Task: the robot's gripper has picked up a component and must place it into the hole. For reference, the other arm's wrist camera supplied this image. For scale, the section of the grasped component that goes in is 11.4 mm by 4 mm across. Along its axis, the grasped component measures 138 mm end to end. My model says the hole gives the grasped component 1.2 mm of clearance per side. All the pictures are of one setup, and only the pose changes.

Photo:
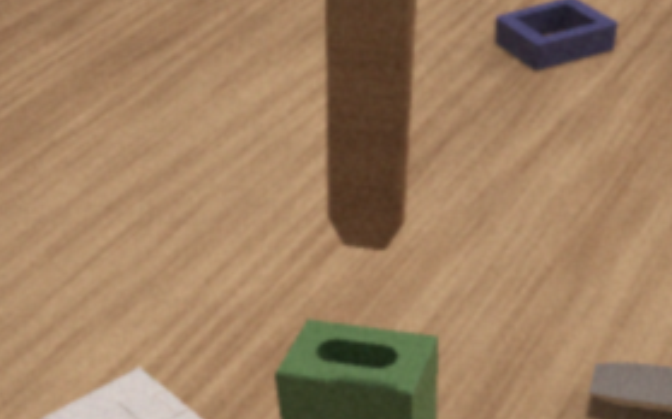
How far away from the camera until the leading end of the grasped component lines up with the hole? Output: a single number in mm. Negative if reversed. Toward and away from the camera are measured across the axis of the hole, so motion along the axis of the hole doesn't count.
1.7
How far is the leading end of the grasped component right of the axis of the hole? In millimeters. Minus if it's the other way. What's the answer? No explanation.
2.2
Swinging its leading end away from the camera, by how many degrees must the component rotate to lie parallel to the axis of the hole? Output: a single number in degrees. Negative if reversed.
2
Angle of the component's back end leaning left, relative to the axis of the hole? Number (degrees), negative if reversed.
-4
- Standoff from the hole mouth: 20.5 mm

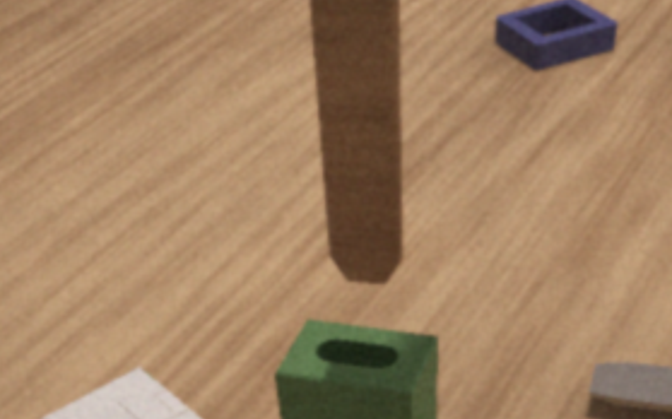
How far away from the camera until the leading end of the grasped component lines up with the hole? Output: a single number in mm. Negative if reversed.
-0.8
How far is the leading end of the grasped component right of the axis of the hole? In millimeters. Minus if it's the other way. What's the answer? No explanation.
2.2
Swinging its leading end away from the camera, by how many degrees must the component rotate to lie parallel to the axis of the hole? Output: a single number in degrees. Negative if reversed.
0
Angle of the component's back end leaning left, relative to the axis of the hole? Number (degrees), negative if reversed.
0
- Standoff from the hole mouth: 13.2 mm

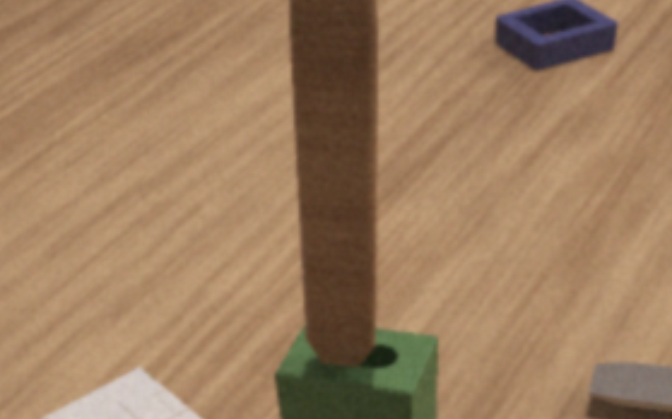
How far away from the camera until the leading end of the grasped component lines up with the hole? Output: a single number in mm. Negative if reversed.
2.0
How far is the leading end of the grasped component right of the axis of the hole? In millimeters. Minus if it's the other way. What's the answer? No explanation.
-2.6
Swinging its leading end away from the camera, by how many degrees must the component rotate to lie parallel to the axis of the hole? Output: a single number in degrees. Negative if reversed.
2
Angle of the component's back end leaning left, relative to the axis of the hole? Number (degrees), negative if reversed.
-2
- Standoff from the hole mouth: 0.3 mm

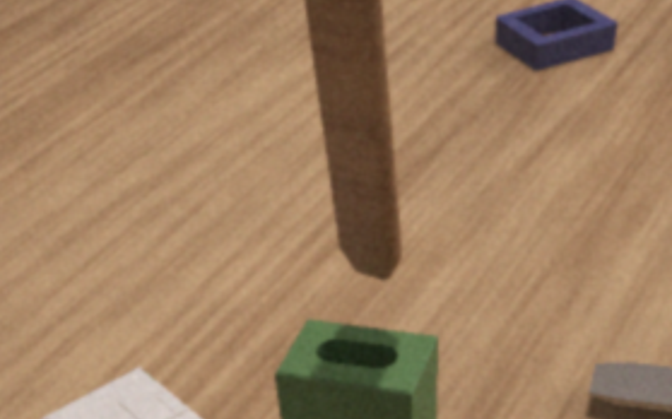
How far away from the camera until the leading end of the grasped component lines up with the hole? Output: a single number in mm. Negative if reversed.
-8.8
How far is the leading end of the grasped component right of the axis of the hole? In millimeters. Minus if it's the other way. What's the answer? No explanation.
3.2
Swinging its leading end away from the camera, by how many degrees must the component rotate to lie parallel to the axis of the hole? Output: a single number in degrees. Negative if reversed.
-4
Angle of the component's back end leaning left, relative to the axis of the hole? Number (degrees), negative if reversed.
3
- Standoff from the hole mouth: 9.2 mm

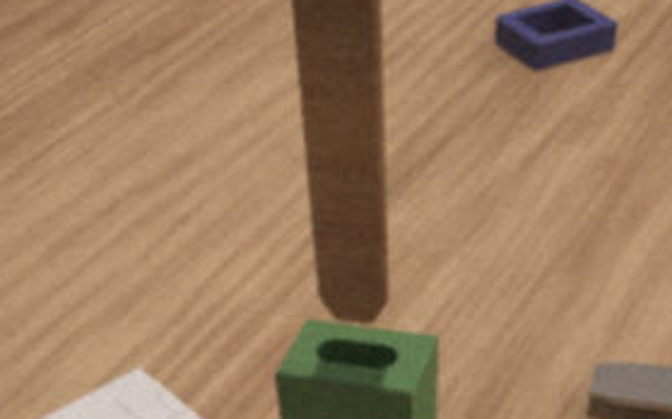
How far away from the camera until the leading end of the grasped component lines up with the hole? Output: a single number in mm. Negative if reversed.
0.0
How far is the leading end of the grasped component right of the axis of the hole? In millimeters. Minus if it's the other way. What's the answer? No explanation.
0.0
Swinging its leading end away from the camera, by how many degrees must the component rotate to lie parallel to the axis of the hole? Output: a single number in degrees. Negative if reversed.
0
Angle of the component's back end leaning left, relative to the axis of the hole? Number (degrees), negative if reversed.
0
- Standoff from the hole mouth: 6.8 mm
